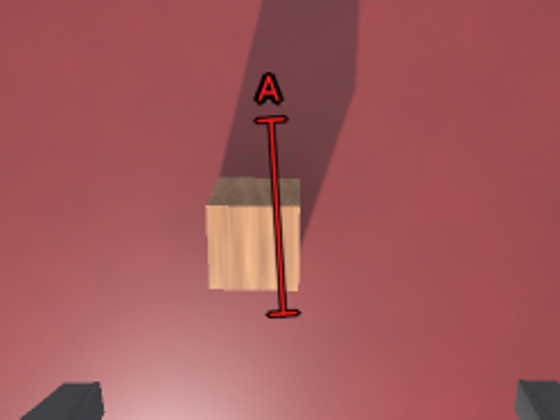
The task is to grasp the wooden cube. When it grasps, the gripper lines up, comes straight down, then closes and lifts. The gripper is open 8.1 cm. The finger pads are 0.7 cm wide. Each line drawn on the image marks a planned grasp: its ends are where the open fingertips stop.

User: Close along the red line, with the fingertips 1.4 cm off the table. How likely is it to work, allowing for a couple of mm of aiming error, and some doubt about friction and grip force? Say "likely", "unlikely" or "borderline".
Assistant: likely
